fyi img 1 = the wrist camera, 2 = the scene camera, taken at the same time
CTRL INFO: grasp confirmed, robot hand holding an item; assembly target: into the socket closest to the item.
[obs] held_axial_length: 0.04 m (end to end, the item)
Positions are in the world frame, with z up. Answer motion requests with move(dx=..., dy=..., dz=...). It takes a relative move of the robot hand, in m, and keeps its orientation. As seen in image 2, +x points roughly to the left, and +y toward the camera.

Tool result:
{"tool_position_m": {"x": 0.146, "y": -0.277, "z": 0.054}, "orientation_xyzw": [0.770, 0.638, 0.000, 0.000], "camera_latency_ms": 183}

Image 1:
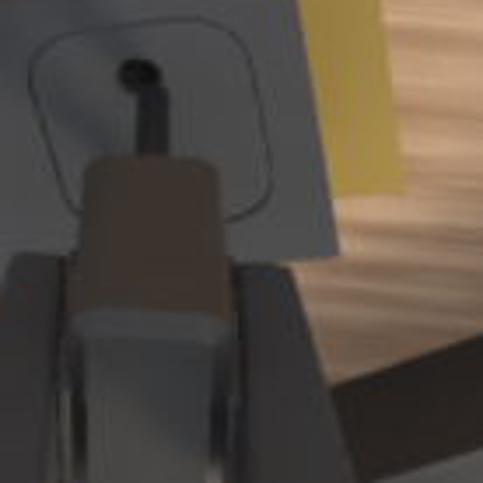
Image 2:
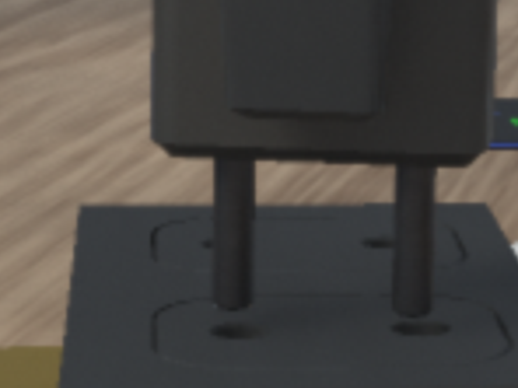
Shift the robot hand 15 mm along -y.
move(dx=0.000, dy=-0.015, dz=0.000)
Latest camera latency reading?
183 ms
